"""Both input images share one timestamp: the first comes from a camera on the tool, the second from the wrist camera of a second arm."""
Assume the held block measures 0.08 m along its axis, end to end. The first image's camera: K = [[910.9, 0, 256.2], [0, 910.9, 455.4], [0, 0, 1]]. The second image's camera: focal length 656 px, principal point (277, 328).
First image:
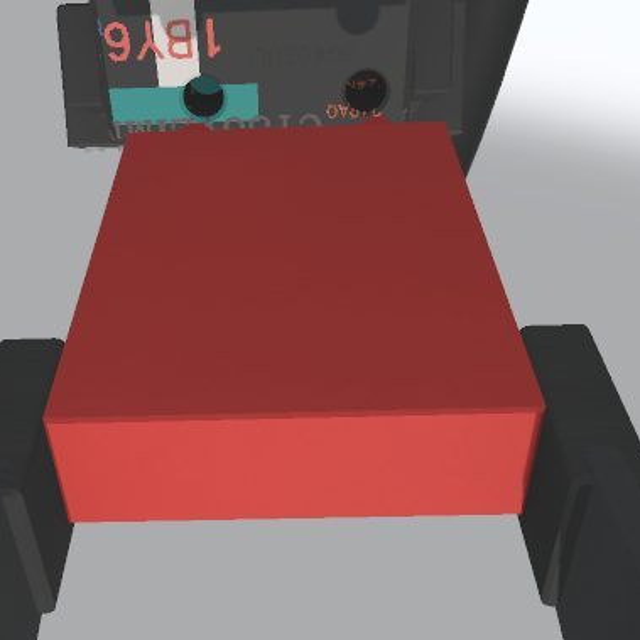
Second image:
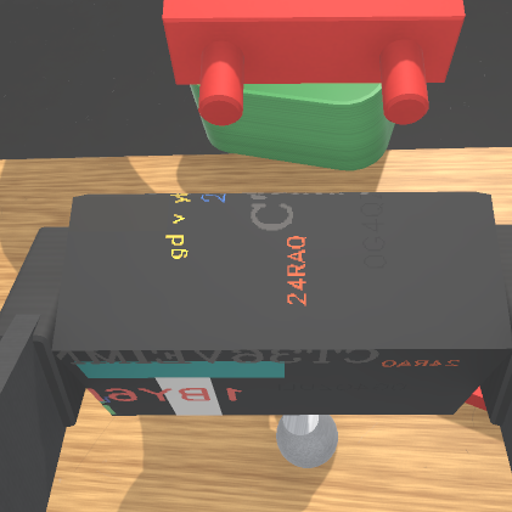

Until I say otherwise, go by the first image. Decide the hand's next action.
It's lined up and straight, so guide it straight in.

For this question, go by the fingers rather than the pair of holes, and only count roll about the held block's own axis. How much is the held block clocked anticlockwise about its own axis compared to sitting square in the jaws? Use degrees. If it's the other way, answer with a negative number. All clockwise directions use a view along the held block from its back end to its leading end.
0
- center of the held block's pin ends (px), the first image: (285, 139)
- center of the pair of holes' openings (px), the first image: (284, 95)
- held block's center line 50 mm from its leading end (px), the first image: (289, 303)
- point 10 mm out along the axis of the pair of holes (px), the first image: (284, 116)
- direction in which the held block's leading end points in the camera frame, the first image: [0.01, -0.67, 0.75]
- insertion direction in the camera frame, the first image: [0.02, -0.67, 0.75]
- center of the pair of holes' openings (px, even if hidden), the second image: (316, 219)
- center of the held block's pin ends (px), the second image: (313, 112)
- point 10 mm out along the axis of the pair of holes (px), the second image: (314, 163)
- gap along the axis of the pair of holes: 19.6 mm
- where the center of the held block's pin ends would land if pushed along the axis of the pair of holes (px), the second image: (316, 219)
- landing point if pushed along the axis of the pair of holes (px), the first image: (284, 95)
